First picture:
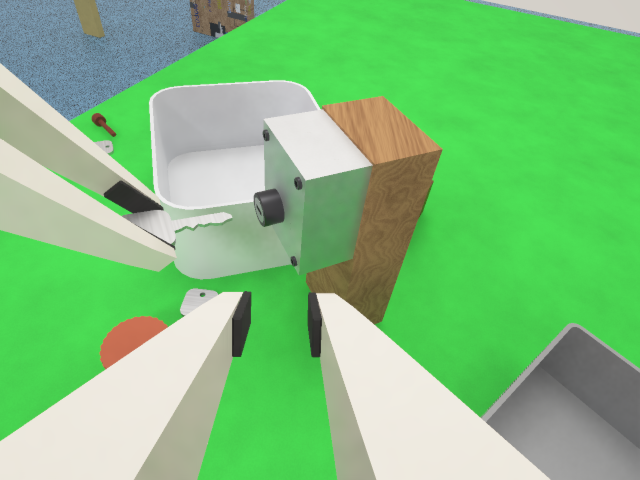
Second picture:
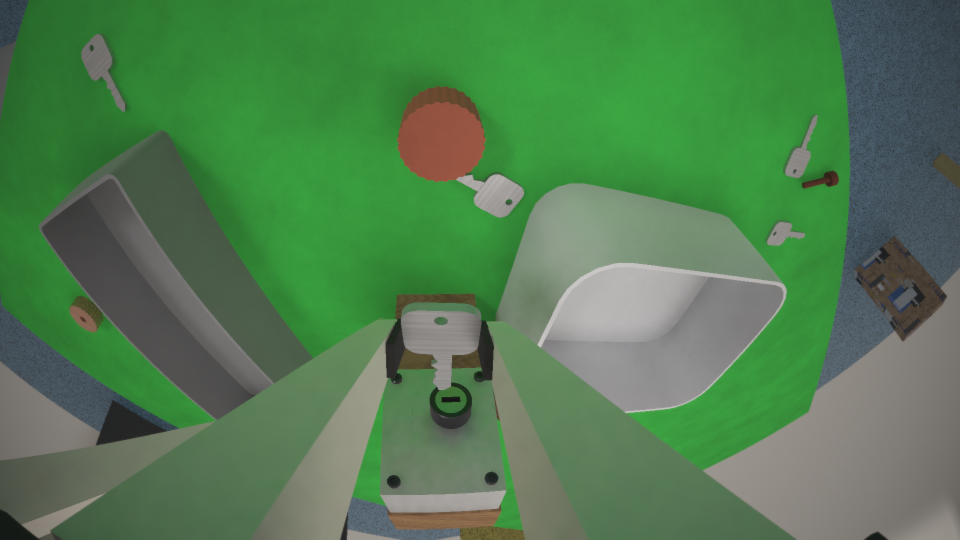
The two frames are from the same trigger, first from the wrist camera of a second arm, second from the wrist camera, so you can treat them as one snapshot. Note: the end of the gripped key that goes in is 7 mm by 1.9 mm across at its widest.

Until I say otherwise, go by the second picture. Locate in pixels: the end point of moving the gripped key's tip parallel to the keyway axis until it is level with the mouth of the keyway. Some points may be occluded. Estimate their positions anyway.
[442, 406]
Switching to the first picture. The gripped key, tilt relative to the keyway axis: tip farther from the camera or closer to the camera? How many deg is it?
3° farther
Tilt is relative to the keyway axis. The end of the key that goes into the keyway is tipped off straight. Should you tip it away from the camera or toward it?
toward
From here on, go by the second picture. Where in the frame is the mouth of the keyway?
[450, 399]
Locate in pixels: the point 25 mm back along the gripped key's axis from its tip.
[441, 354]
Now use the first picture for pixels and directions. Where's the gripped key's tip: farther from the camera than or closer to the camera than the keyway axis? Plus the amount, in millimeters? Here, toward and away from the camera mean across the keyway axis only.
5.0 mm closer
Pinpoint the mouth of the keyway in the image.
[259, 210]
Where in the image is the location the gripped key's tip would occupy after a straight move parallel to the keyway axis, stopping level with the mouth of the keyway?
[261, 210]
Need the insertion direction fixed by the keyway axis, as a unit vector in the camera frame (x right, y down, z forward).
[0.90, -0.26, 0.35]
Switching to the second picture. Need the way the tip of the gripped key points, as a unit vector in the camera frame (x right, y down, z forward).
[-0.08, 0.69, 0.72]
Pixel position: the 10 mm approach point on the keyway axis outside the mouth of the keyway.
[451, 387]
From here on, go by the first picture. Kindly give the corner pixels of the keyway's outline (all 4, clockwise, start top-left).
[256, 203], [261, 213], [261, 216], [256, 207]
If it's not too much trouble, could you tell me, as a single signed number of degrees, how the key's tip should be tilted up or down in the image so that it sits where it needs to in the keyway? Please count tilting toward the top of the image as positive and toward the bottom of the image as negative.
+4°
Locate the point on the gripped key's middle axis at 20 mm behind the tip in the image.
[189, 224]
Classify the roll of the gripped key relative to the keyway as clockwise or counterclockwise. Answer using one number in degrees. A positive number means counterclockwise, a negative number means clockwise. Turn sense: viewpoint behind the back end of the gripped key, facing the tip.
-3
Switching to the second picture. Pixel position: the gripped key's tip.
[441, 387]
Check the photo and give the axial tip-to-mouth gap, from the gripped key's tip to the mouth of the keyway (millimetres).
15.1
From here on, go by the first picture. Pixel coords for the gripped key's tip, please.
[231, 217]
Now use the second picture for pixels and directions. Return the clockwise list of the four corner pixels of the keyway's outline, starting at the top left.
[441, 397], [460, 396], [460, 402], [441, 402]
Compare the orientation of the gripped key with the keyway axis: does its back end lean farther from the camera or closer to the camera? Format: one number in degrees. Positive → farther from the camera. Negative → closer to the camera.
-5
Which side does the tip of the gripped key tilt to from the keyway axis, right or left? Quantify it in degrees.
0°
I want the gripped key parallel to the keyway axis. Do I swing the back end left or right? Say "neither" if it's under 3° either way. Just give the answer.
neither
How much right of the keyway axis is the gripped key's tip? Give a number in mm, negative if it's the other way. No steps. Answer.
-3.7
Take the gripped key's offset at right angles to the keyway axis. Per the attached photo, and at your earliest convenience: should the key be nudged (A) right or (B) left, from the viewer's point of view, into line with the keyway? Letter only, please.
A
